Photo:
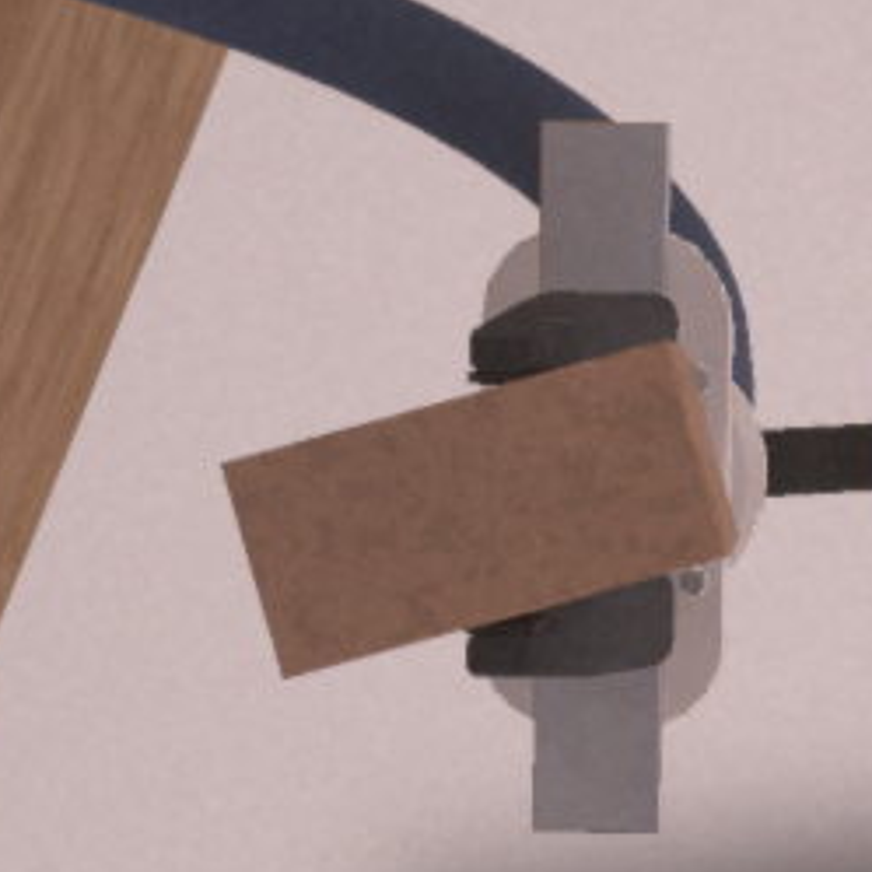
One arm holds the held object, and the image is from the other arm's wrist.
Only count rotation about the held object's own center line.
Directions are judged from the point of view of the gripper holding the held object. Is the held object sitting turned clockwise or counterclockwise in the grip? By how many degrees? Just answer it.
clockwise, 17°
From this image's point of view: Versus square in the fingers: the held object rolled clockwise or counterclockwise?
counterclockwise
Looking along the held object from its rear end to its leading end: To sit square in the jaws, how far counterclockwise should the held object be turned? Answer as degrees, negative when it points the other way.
+17
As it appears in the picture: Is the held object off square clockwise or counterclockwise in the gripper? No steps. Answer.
counterclockwise
